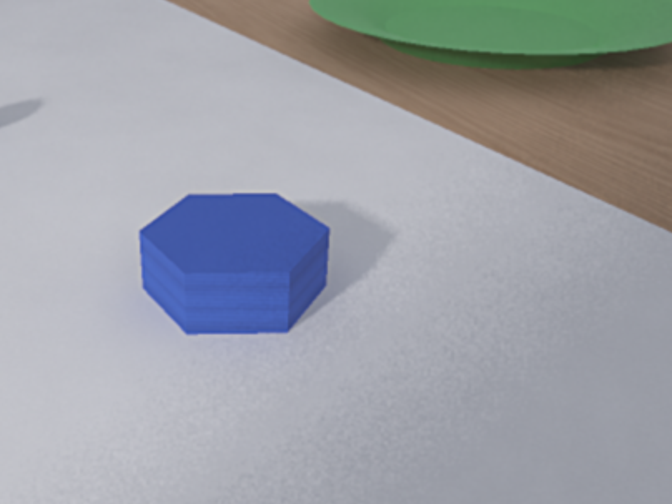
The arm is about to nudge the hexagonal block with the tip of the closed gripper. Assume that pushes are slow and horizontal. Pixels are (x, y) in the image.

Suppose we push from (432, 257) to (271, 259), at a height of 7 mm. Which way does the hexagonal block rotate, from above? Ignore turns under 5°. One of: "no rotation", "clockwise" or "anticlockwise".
no rotation
